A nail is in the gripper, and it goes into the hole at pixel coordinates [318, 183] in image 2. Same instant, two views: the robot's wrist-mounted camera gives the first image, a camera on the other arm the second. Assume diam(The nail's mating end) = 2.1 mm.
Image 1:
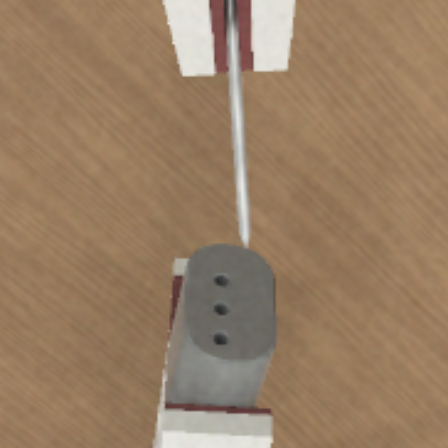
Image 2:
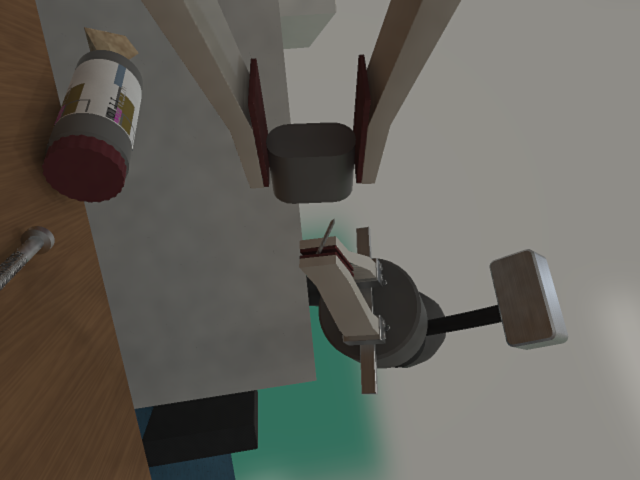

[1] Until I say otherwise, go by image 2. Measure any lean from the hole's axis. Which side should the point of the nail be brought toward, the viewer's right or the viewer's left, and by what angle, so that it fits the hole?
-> The viewer's left, 11°

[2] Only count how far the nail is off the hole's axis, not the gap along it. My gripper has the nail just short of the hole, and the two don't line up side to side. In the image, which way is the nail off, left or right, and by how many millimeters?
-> Right, 6.2 mm

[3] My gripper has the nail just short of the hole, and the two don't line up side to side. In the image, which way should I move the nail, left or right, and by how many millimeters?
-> Left, 6.2 mm

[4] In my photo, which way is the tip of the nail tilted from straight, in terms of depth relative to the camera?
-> Toward the camera

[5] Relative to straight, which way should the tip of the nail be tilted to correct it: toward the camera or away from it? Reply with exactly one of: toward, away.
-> away

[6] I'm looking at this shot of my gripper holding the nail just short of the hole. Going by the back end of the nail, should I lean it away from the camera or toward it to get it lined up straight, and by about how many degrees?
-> Toward the camera, 14°
